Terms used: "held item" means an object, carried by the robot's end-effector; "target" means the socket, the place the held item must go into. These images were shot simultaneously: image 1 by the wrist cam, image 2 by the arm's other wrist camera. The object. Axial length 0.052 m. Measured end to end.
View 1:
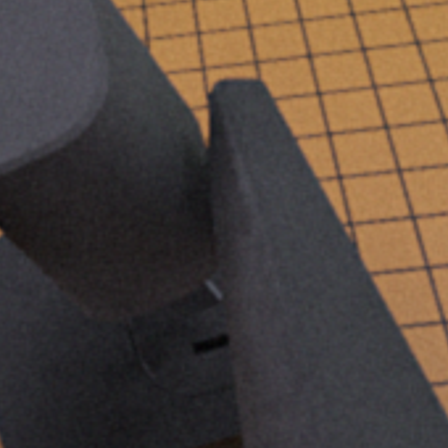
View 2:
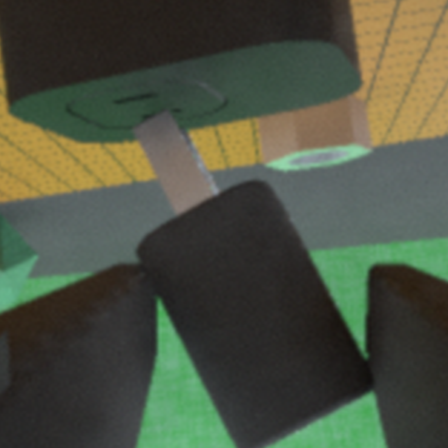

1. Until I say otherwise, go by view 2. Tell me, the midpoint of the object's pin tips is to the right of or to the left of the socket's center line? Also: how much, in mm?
1 mm right

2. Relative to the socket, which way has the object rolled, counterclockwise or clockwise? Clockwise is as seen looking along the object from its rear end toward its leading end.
clockwise

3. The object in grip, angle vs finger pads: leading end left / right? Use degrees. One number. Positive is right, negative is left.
-28

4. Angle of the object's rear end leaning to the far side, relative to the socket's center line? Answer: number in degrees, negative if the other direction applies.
-6

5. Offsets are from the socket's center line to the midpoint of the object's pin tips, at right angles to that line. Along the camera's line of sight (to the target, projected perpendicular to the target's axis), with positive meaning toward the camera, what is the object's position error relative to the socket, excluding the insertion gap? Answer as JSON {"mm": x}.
{"mm": -4}

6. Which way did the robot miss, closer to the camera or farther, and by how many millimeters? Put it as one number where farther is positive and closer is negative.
+4 mm

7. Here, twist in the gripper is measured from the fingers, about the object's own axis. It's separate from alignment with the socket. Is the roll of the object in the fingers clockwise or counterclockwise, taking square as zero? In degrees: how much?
9 deg counterclockwise
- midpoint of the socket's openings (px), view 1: (202, 305)
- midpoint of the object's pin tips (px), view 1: (192, 269)
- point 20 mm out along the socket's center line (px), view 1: (190, 215)
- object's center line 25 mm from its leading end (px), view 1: (114, 178)
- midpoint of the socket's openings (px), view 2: (149, 106)
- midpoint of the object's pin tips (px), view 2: (159, 127)
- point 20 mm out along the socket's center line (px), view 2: (166, 233)
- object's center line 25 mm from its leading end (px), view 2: (232, 265)
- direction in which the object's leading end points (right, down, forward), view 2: [-0.46, -0.88, 0.14]
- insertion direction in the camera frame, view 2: [-0.14, -0.99, 0.05]
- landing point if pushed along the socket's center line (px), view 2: (157, 111)
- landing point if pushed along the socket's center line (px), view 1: (194, 280)
